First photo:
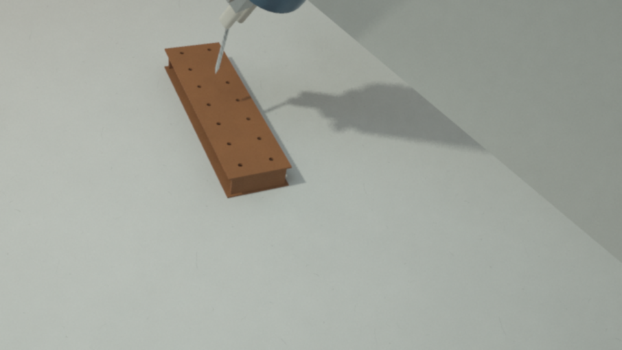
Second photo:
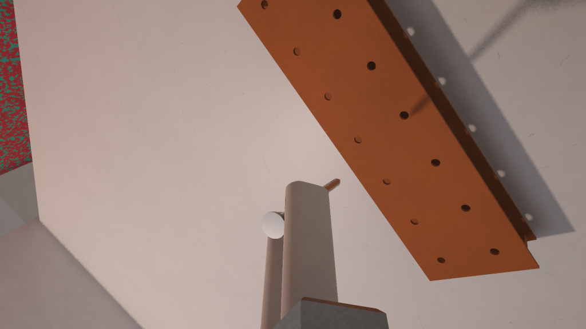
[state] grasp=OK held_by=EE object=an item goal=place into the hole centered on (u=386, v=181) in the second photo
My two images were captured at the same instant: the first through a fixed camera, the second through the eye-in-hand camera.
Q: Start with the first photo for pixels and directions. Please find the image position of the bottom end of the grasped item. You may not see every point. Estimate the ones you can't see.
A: (215, 73)

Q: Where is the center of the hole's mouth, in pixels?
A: (218, 123)

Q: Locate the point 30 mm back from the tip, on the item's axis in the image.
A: (224, 40)

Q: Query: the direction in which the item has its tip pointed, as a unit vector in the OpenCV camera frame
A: [-0.29, 0.88, 0.37]

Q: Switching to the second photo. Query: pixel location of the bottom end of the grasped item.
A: (339, 179)

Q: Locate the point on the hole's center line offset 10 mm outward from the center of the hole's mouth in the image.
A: (381, 191)

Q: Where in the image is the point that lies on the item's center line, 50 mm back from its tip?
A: (290, 213)

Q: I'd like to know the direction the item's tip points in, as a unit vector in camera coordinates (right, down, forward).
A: [0.43, -0.15, 0.89]

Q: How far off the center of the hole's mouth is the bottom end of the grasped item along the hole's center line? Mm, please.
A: 36.4 mm

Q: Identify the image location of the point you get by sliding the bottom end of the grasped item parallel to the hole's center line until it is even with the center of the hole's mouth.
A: (367, 144)

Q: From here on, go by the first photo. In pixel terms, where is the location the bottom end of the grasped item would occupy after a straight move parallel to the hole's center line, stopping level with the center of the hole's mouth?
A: (213, 106)

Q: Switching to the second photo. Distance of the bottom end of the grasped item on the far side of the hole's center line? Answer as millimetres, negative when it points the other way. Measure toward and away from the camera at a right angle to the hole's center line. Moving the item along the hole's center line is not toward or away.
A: -13.9

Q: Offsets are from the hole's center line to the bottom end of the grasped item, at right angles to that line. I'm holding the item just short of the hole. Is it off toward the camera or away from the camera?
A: It's off toward the camera.

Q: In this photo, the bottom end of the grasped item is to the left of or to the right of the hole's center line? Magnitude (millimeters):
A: Left, 18.9 mm

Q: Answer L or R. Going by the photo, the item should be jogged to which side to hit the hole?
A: R

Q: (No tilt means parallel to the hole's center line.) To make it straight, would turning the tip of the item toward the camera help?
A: Yes

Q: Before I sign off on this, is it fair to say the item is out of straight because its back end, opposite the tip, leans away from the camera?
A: No

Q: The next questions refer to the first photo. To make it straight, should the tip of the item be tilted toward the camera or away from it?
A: The tip should be tilted 18.8° away from the camera.

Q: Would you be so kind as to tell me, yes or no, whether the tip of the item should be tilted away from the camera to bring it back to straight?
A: Yes
